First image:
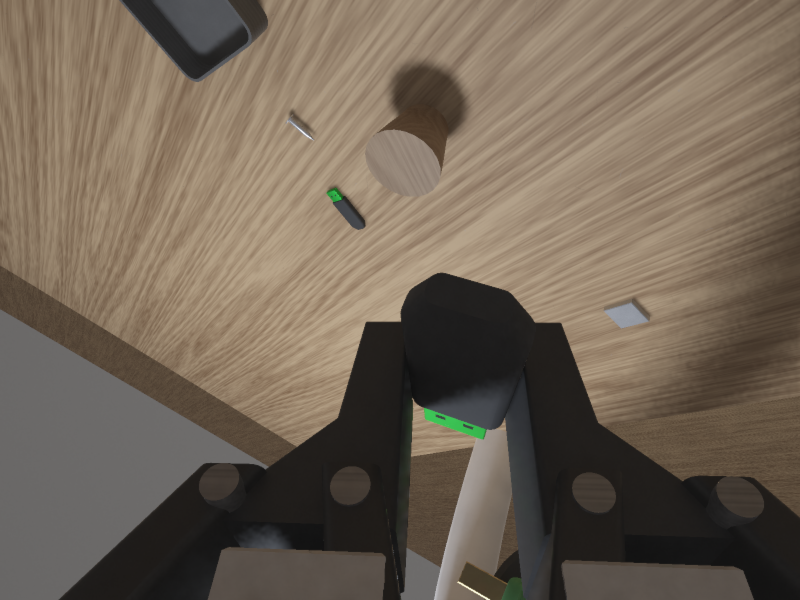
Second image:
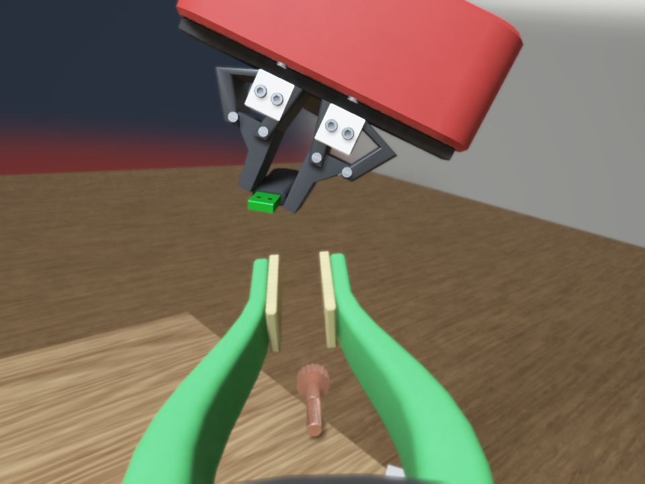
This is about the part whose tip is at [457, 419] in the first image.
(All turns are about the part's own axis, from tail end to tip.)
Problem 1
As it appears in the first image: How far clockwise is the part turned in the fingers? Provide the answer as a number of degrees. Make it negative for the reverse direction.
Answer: 18.6

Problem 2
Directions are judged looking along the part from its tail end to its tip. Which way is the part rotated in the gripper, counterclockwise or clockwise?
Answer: clockwise

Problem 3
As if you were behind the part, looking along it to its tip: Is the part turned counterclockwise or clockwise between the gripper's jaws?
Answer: clockwise

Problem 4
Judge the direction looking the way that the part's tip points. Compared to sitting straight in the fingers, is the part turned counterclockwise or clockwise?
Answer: clockwise
